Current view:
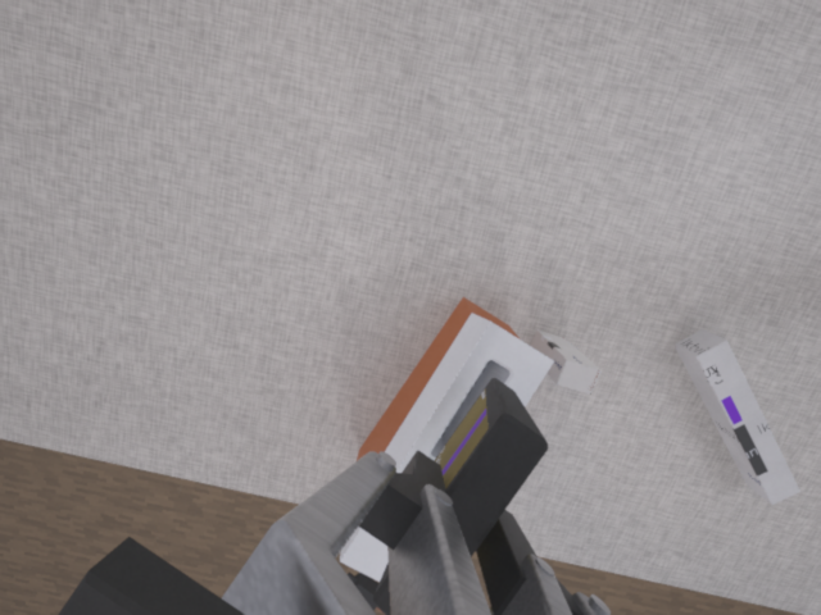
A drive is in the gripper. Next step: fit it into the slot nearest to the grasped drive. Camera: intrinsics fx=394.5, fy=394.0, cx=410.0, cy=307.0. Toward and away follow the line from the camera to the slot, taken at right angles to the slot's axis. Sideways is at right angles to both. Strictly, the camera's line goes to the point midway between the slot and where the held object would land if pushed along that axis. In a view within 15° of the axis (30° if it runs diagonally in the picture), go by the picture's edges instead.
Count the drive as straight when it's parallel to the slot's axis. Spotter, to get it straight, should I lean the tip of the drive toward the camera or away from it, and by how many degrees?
Toward the camera, 16°
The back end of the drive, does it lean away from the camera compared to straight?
No
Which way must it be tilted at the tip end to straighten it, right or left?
left
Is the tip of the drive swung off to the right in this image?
Yes.
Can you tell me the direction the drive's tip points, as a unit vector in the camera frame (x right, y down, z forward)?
[0.18, 0.08, 0.98]
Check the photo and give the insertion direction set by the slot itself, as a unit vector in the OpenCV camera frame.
[-0.08, -0.09, 0.99]
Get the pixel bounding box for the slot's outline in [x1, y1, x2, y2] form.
[429, 359, 512, 468]
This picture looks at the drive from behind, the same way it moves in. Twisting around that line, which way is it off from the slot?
Clockwise.
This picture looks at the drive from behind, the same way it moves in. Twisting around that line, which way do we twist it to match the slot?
Counterclockwise.
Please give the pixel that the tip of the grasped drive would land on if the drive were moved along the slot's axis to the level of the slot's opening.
[461, 420]
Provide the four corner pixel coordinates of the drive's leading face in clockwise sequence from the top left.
[493, 379], [513, 393], [445, 490], [426, 475]
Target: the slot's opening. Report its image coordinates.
[471, 414]
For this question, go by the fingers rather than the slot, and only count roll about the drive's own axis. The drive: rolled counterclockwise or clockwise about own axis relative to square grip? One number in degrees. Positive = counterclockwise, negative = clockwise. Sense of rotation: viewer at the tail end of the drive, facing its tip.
0
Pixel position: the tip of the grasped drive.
[469, 434]
